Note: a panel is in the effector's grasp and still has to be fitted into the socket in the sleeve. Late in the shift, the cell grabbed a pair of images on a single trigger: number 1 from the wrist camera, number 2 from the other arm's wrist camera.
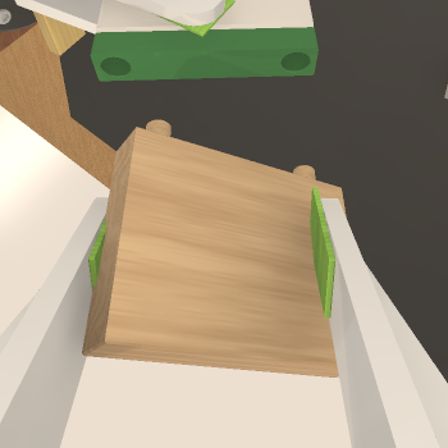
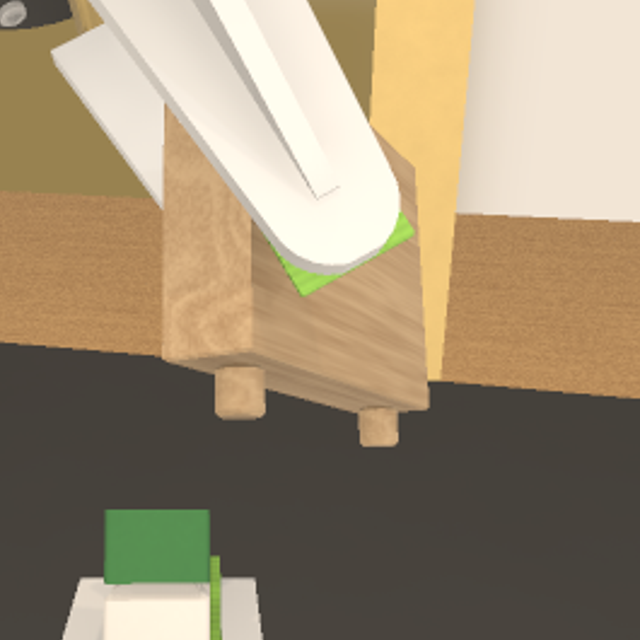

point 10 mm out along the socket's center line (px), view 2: [169, 442]
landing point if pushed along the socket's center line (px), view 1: [235, 112]
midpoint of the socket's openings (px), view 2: [169, 519]
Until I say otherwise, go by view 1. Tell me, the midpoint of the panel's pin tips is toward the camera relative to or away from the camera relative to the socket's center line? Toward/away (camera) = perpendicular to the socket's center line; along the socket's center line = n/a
away
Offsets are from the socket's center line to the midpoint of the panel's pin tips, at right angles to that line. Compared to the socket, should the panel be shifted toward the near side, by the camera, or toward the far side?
Toward the near side, 20.5 mm.
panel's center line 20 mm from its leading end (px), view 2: [315, 295]
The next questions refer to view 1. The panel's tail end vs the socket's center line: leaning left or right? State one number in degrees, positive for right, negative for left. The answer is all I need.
-1
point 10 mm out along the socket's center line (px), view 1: [205, 97]
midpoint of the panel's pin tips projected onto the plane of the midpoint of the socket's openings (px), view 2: [322, 520]
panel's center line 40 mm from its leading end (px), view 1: [238, 312]
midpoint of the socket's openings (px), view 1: [206, 64]
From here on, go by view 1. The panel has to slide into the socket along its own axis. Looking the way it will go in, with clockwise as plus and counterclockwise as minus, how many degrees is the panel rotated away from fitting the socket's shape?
+32°
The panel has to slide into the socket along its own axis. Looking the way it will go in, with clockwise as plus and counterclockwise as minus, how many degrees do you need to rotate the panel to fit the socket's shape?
-32°
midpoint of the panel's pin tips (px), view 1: [236, 148]
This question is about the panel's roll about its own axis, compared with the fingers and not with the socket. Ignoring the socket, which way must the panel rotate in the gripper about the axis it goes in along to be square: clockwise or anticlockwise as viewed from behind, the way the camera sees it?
anticlockwise
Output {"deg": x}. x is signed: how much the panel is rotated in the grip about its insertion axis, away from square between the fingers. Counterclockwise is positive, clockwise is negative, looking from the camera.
{"deg": -32}
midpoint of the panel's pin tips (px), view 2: [319, 433]
